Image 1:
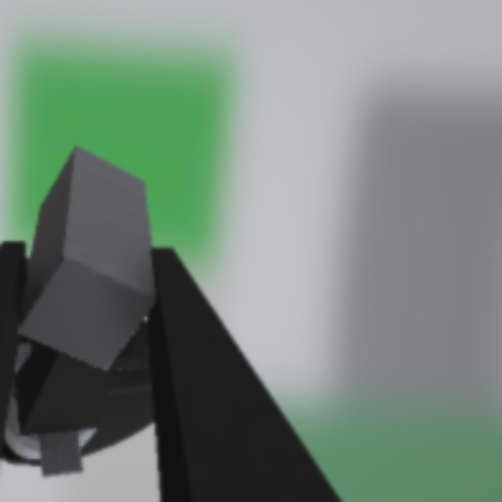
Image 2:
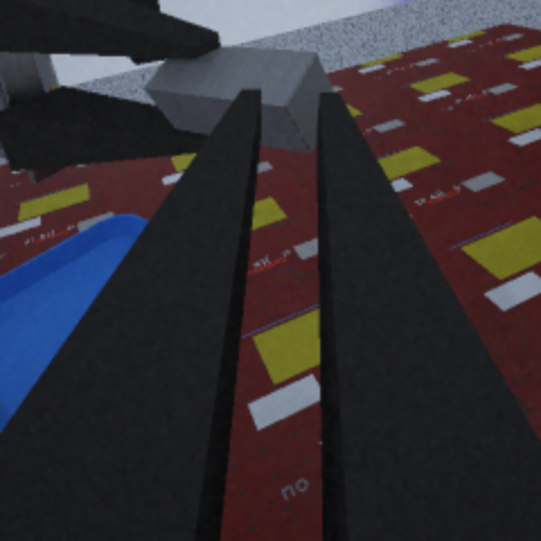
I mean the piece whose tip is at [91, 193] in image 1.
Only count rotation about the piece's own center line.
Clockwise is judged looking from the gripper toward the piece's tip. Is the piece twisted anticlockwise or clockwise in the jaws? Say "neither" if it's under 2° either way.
clockwise

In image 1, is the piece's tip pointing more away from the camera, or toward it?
away

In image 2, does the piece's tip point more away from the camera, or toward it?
toward

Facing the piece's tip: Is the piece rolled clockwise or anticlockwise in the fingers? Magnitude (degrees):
26.8° anticlockwise

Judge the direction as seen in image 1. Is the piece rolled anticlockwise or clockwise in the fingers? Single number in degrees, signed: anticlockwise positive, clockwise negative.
-26.8
